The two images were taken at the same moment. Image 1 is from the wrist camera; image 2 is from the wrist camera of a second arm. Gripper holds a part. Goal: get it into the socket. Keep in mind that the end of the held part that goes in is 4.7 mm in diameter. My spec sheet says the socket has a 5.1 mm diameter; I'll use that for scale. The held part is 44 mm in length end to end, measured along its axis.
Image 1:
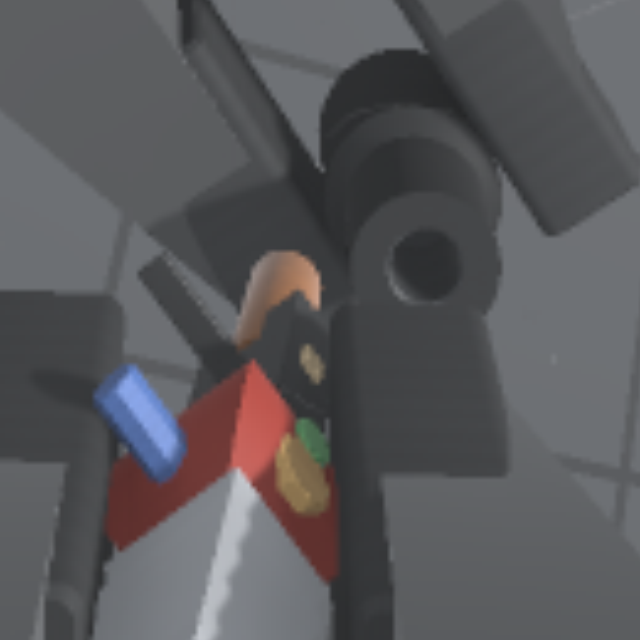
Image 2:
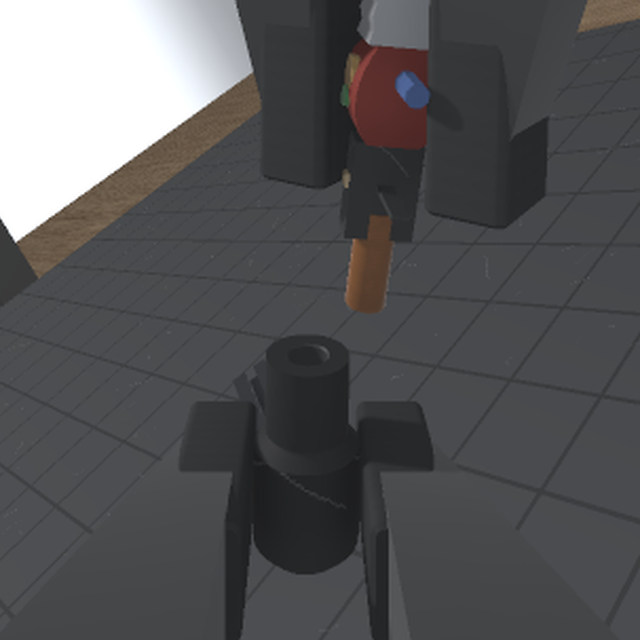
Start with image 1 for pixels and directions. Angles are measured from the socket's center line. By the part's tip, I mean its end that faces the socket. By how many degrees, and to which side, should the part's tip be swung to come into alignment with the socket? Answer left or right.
7 degrees, left
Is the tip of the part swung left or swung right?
It's swung right.
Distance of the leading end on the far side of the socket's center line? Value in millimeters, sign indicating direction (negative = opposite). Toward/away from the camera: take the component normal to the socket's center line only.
-4.9
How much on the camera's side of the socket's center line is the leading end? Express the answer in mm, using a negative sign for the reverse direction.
4.9
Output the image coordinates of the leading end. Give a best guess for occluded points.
x=285, y=284
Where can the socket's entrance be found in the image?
x=426, y=267
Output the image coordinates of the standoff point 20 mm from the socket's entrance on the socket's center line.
x=454, y=420
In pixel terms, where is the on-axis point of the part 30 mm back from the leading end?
x=219, y=561
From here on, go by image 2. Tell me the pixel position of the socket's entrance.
x=307, y=354
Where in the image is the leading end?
x=364, y=303
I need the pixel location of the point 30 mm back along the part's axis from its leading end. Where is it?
x=399, y=52
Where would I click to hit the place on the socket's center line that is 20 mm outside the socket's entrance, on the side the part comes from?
x=309, y=201
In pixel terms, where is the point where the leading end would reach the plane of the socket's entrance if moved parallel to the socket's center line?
x=363, y=392
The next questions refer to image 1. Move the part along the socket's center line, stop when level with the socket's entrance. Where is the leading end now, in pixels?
x=283, y=212
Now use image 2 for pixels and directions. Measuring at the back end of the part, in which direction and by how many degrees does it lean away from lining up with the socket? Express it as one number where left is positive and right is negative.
-6°
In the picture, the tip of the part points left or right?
left
